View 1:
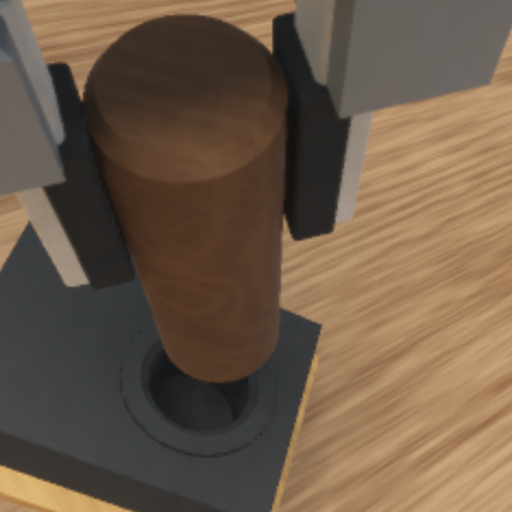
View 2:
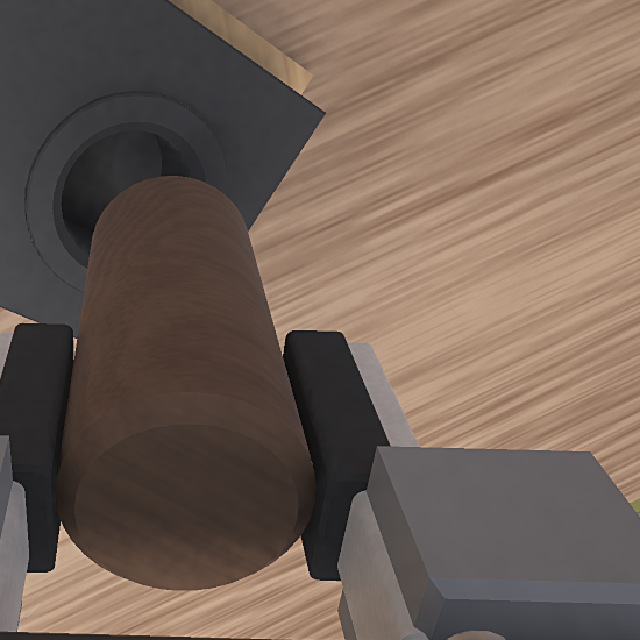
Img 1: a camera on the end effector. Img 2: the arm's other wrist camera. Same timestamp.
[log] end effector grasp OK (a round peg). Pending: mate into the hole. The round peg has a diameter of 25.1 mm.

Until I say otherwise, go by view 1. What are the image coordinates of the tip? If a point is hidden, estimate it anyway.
(220, 331)
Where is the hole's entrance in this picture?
(201, 380)
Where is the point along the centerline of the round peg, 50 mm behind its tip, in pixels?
(194, 155)
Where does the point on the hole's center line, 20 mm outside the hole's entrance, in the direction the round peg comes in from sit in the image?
(219, 335)
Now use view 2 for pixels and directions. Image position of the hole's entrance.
(131, 203)
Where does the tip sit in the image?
(169, 247)
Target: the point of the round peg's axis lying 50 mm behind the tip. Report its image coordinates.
(181, 438)
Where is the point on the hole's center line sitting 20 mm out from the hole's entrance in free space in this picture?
(167, 244)
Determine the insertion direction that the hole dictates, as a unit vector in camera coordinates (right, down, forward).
[-0.28, -0.51, 0.81]
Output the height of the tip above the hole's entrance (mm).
21.5 mm
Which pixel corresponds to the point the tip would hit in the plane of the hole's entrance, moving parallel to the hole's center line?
(131, 203)
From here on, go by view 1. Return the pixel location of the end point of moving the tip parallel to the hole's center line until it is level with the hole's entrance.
(201, 380)
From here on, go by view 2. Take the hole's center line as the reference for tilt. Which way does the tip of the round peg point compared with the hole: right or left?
Right
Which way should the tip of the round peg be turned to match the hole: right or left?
Left
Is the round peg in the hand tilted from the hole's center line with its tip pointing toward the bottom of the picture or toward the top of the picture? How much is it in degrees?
up, 1°
